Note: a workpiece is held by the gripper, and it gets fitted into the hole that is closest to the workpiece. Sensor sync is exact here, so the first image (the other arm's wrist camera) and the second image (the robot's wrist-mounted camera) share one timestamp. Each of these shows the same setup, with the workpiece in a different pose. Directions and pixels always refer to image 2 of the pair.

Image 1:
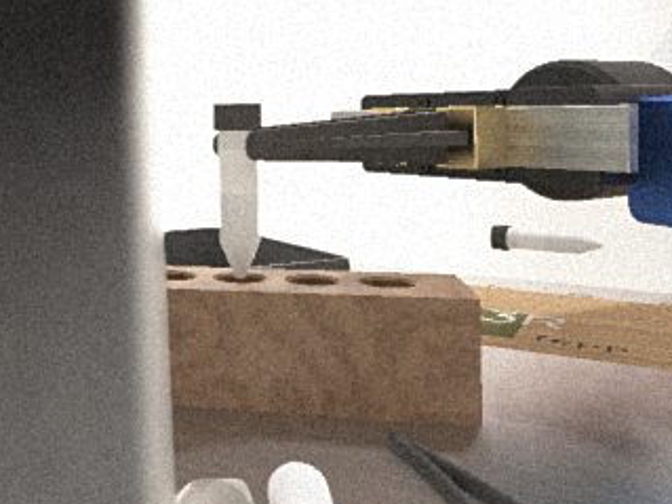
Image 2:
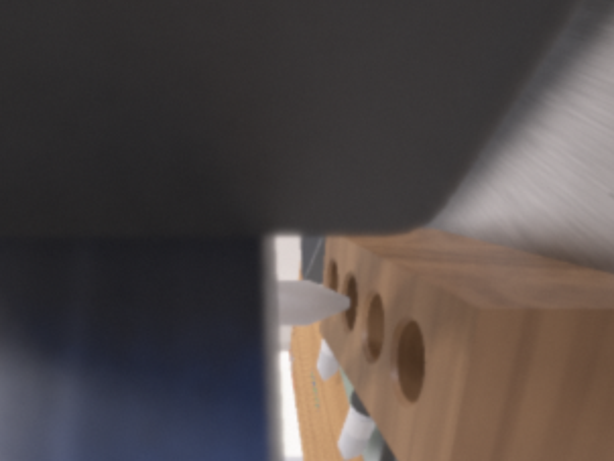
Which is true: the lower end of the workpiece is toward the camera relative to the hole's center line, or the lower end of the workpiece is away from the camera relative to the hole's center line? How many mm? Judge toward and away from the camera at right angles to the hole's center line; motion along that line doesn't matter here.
0 mm

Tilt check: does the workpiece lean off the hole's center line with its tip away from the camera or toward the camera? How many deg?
0.0°

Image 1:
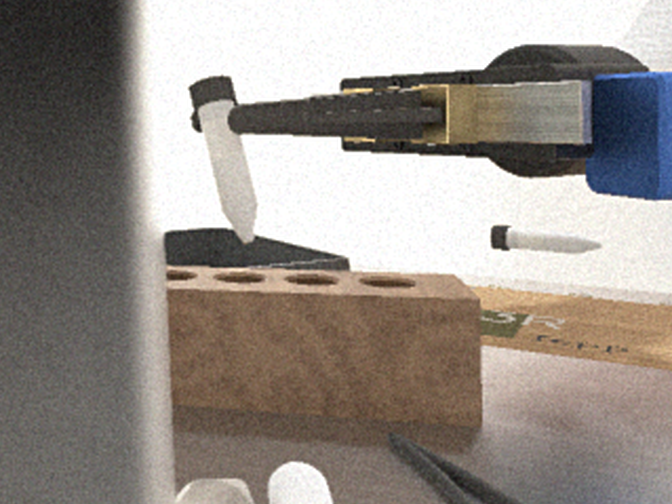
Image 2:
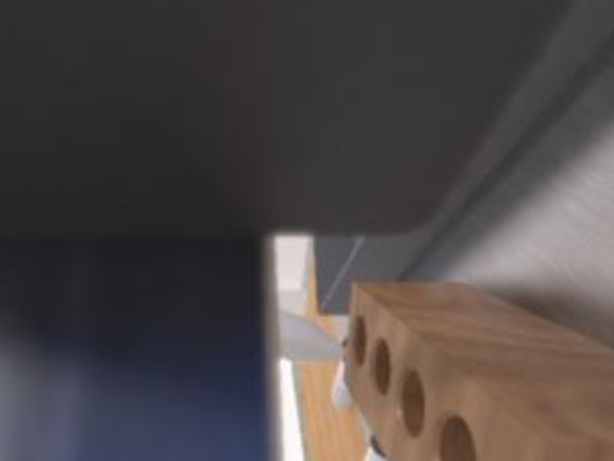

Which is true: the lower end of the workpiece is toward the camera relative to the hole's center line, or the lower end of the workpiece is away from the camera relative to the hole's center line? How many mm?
4 mm toward

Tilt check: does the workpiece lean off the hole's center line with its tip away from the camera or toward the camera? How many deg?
7.2° toward

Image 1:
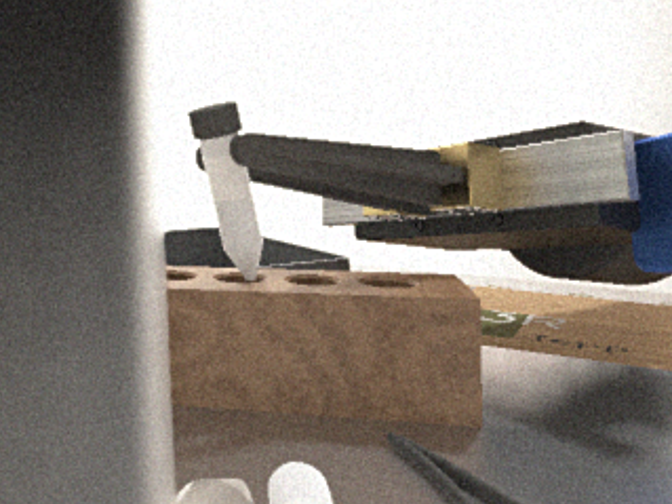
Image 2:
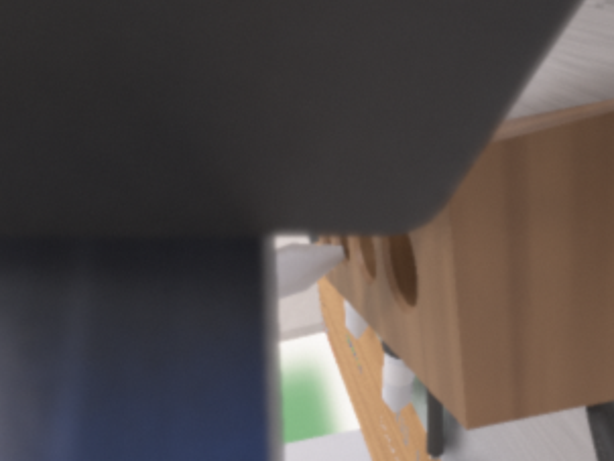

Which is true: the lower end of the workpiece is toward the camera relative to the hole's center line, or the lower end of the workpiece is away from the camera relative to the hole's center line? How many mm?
3 mm toward

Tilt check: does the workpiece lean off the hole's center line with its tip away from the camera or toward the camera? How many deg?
12.1° toward

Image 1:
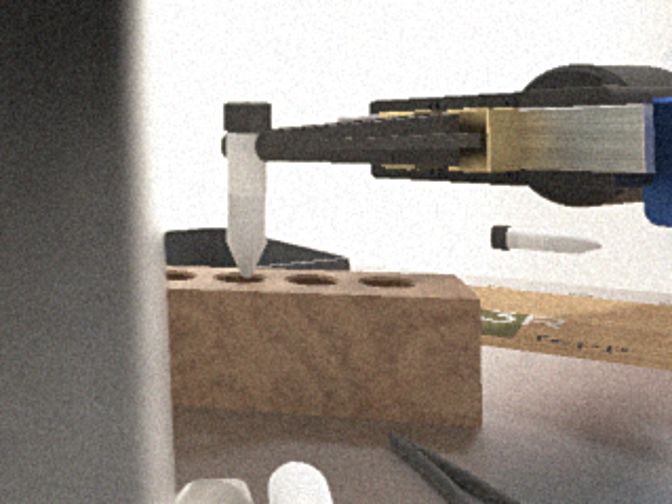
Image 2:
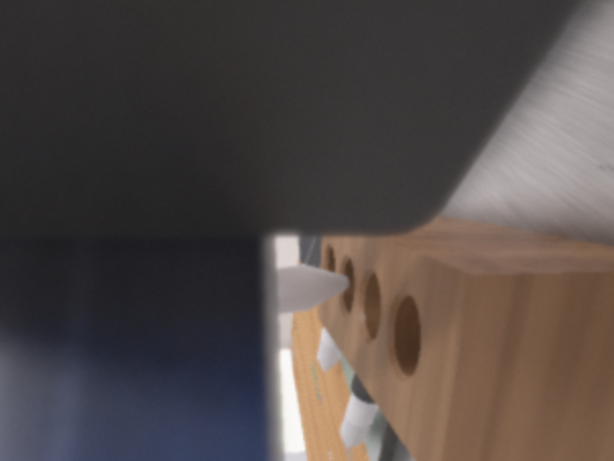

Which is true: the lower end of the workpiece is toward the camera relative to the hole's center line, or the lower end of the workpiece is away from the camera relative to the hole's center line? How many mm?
2 mm toward

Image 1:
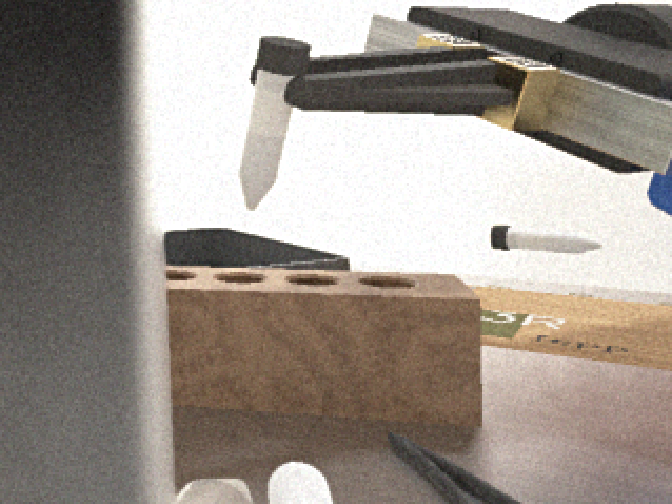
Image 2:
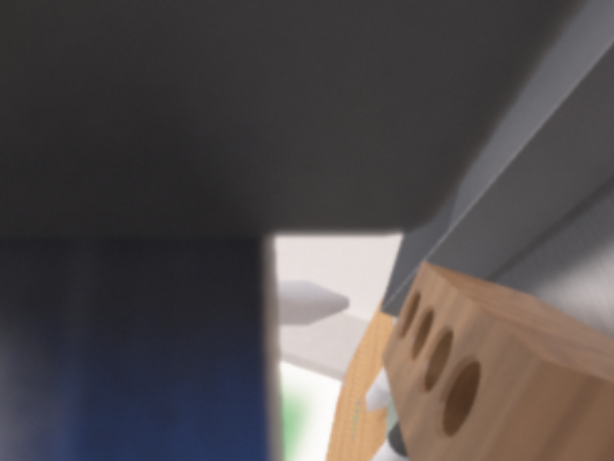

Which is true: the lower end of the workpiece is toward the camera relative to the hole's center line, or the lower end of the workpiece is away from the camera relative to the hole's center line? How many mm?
4 mm toward

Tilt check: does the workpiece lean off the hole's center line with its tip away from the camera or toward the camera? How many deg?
9.5° away

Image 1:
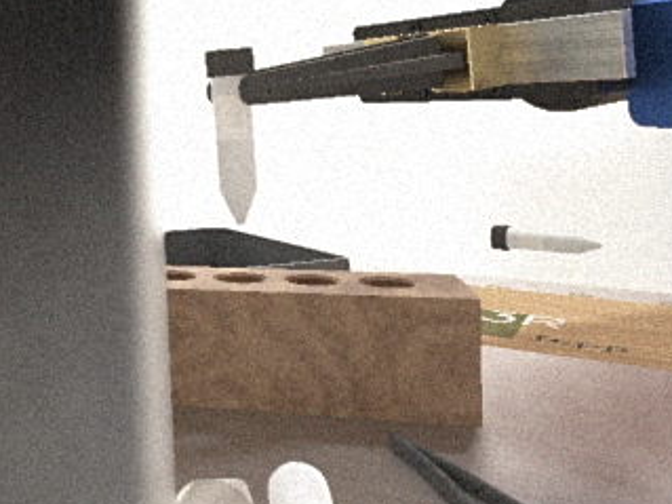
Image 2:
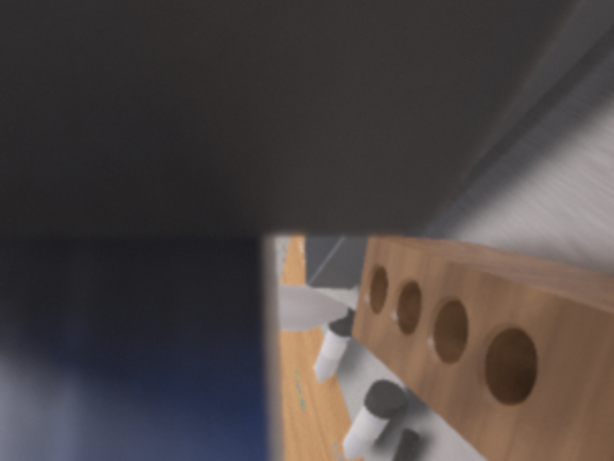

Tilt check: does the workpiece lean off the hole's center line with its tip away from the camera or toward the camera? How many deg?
2.9° toward
